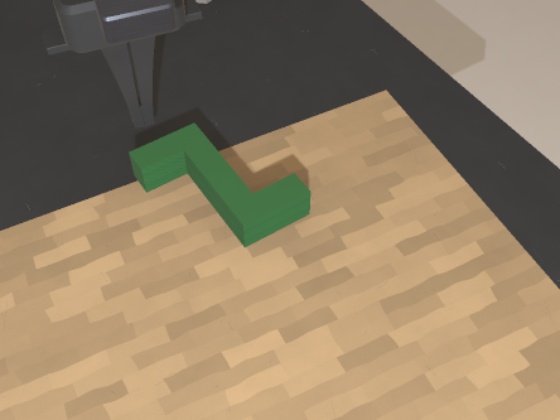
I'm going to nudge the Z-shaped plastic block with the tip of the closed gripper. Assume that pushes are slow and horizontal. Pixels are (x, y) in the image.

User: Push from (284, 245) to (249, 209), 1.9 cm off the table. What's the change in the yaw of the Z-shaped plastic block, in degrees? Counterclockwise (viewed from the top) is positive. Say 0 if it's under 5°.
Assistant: 0
